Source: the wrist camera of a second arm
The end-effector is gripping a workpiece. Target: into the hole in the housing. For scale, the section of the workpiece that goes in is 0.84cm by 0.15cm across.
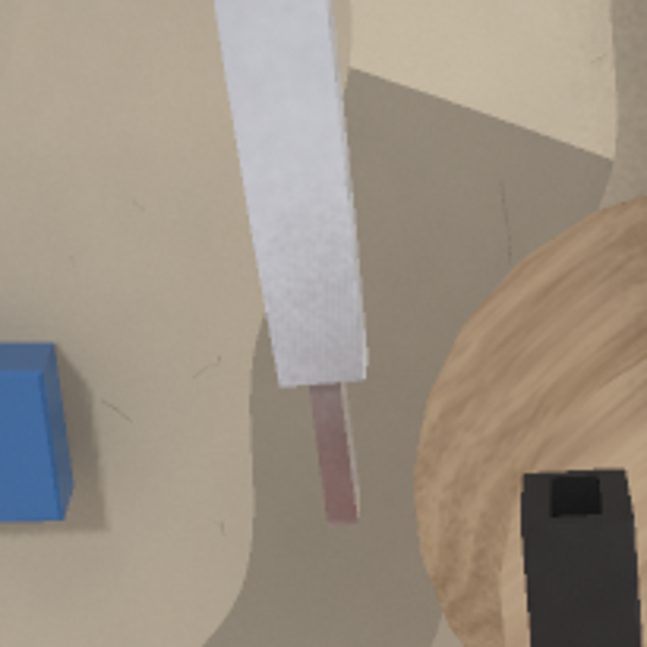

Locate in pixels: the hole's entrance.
[575, 495]
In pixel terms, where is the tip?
[345, 512]
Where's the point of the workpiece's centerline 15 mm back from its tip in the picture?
[304, 206]
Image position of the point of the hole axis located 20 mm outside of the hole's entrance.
[545, 95]
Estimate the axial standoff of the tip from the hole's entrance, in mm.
0.4
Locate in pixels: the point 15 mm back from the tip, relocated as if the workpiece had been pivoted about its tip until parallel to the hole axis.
[309, 206]
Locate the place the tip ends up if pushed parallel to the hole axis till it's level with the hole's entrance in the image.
[345, 521]
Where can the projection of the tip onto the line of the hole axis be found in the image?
[575, 487]
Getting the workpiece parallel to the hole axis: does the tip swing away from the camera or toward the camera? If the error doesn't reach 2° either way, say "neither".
away
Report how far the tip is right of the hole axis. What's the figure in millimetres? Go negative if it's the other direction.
-11.8
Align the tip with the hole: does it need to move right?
yes
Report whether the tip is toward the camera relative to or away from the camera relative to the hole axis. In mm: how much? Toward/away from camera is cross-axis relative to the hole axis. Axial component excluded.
2.3 mm toward
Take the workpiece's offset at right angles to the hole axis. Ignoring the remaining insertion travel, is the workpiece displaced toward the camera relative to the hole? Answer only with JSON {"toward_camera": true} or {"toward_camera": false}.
{"toward_camera": true}
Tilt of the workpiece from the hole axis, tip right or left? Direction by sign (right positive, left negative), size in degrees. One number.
+1
